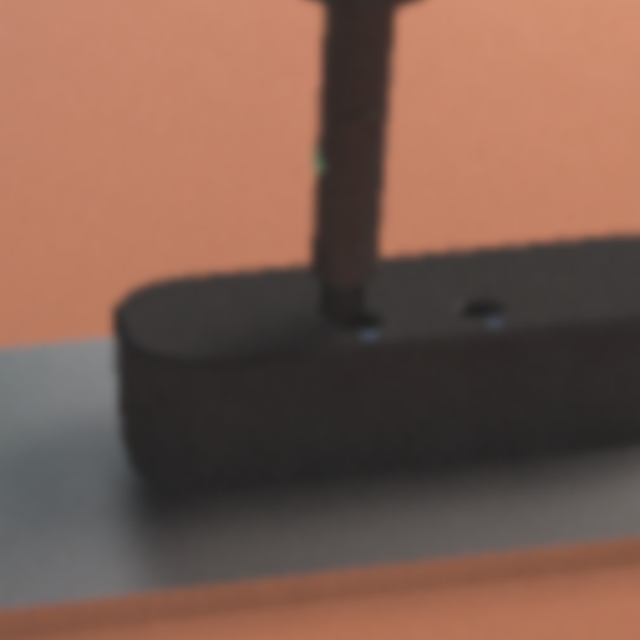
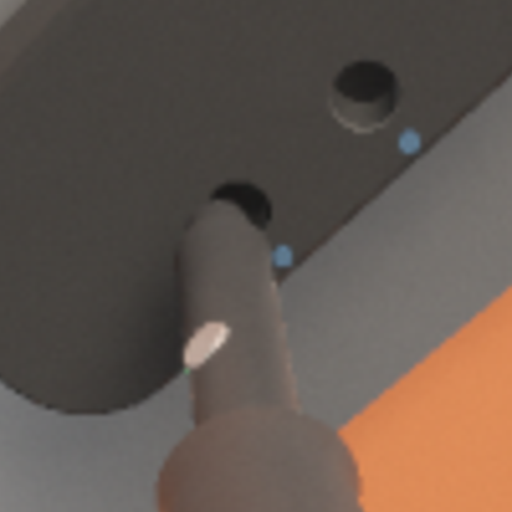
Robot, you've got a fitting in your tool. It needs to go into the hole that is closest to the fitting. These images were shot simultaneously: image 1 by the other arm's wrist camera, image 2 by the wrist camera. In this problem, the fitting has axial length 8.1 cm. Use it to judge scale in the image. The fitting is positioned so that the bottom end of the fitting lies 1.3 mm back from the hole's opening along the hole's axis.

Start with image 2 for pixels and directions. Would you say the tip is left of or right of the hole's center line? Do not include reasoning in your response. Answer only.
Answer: Left

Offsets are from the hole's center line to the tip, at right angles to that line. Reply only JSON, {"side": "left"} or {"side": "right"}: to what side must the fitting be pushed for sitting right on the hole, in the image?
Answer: {"side": "right"}

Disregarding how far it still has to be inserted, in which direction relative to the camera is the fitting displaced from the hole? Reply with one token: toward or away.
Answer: away

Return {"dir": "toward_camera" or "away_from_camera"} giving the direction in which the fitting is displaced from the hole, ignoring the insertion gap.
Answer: {"dir": "away_from_camera"}

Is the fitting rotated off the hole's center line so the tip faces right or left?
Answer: Left

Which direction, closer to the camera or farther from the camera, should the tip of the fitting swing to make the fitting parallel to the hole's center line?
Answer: Farther

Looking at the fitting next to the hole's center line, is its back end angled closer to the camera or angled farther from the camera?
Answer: Farther
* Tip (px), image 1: (341,311)
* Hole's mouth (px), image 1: (358,321)
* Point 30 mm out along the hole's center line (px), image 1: (357,100)
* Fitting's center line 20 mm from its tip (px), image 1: (350,171)
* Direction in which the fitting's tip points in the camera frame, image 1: [-0.01, 0.86, 0.52]
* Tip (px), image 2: (217,228)
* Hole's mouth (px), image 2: (238,213)
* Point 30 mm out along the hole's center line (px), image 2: (231,367)
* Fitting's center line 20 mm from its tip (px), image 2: (234,337)
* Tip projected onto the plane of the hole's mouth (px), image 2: (217,222)
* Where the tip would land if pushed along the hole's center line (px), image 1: (341,320)

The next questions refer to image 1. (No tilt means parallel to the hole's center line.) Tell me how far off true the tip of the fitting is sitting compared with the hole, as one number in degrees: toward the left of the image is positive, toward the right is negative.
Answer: 3.6°
